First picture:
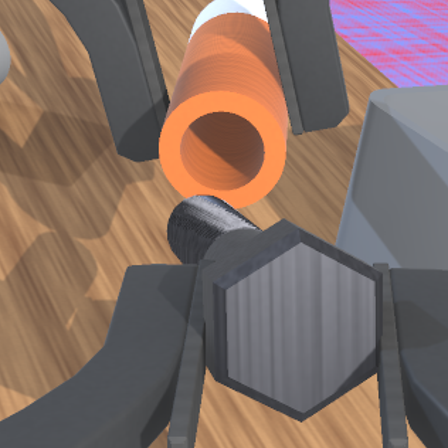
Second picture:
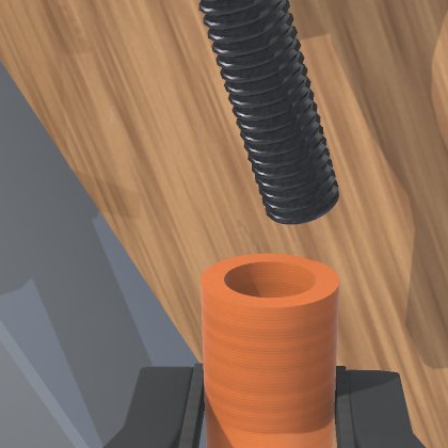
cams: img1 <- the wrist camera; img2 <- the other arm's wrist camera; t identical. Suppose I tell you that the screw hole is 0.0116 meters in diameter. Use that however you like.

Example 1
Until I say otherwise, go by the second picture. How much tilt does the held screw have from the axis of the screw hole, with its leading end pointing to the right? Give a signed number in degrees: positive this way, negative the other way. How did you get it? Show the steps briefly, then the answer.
Leading end at [303, 203]
20 mm back along its center line: [260, 59]
If it were straight, that would be at [306, 41]
The difference has a component of 46.1 px to the left
At about 8.55 px/mm, that's 46.1 / 8.55 = 5.4 mm
Its tail end leans asin(5.4 / 20) = 16° that way, so its leading end points to the right
Final answer: 16

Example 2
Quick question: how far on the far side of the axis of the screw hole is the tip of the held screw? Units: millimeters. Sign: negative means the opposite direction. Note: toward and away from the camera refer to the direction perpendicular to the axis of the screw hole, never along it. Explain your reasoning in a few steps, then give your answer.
The second picture: leading end at [303, 203], screw hole at [270, 279]
The first picture: leading end at [202, 229], screw hole at [222, 151]
Let g be the gap along the axis, d the offset away from the second picture's camera, and s the offset to the right in the second picture
s ≈ 4.1 mm
In the second picture it looks 9.6 mm out along the axis: 0.92 g + 0.39 d - 0.01 s = 9.6
In the first picture it looks 10.8 mm out along the axis: 0.36 g + 0.86 d + 0.35 s = 10.8
Solving: g = 7.1 mm, d = 7.9 mm
Final answer: 7.9

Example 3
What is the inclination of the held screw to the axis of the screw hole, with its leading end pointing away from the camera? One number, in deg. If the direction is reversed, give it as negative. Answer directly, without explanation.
13

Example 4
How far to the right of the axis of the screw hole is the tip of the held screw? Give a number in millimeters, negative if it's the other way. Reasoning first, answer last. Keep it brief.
Leading end at [303, 203], screw hole at [270, 279]
Gap along the axis ≈ 7.2 mm
Pushed straight in, it lands at [302, 256]
Its miss has a component of 31.8 px to the right
Scale that way ≈ 7.79 px/mm
Offset = 31.8 / 7.79 = 4.1 mm
Final answer: 4.1
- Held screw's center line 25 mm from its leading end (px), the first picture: [232, 259]
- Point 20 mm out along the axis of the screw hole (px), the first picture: [212, 209]
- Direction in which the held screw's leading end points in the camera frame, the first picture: [-0.26, -0.18, 0.95]
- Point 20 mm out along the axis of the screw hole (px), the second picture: [270, 118]
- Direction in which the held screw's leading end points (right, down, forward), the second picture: [0.25, 0.72, 0.65]
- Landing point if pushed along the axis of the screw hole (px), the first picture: [206, 208]

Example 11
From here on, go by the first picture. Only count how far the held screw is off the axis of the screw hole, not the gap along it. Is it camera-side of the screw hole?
No.
